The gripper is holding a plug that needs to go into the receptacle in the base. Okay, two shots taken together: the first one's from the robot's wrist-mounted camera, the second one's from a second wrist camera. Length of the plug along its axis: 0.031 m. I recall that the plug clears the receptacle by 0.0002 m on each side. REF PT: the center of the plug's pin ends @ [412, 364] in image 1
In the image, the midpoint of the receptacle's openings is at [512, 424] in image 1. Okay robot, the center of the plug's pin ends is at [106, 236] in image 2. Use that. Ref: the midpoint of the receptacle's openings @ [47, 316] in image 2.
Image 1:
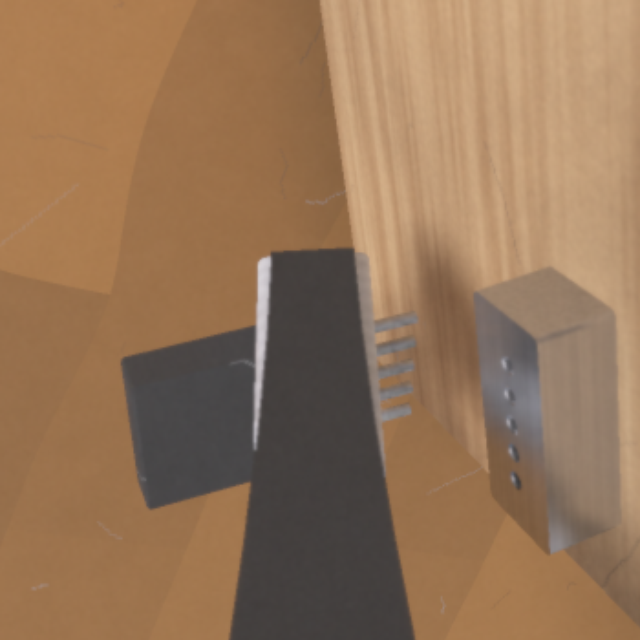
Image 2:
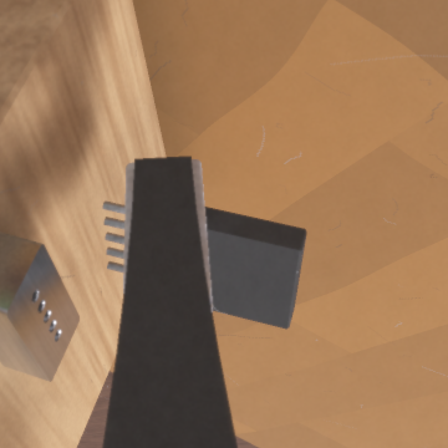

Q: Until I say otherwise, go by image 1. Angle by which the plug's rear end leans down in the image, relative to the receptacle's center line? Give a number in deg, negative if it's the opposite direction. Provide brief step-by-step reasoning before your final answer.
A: Tip at [412, 364]
30 mm back along its center line: [145, 434]
If it were straight, that would be at [152, 455]
The difference has a component of 22.9 px up in the image
At about 9.72 px/mm, that's 22.9 / 9.72 = 2.4 mm
Its rear end leans asin(2.4 / 30) = 5° that way, so its tip points down in the image
=> -5
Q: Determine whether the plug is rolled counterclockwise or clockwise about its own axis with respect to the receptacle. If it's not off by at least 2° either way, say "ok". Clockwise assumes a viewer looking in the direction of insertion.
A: Clockwise
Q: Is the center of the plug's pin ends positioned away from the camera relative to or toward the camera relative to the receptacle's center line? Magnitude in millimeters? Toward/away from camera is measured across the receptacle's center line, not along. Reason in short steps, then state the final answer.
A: Image 1: tip at [412, 364], receptacle at [512, 424]
Image 2: tip at [106, 236], receptacle at [47, 316]
Let g be the gap along the axis, d the offset away from image 1's camera, and s the offset downward in image 1
s ≈ -9.5 mm
In image 1 it looks 7.7 mm out along the axis: 0.92 g + 0.39 d + 0.02 s = 7.7
In image 2 it looks -14.9 mm across the axis (down is positive): -0.96 d + 0.29 s = -14.9
Solving: g = 3.2 mm, d = 12.7 mm
=> Away, 12.7 mm
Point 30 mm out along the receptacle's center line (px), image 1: [232, 530]
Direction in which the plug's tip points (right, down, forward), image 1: [0.94, -0.23, 0.27]
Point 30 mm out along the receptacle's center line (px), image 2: [234, 374]
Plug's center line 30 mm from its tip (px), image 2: [290, 279]
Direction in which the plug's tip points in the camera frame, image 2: [-0.95, -0.21, 0.21]
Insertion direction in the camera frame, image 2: [-0.93, -0.23, 0.29]
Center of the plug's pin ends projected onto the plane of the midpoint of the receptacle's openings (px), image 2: [88, 231]
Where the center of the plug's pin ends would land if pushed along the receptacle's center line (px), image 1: [437, 355]
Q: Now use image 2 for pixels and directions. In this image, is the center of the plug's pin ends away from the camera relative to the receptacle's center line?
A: Yes
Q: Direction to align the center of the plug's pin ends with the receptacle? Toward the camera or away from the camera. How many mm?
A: Toward, 6.2 mm
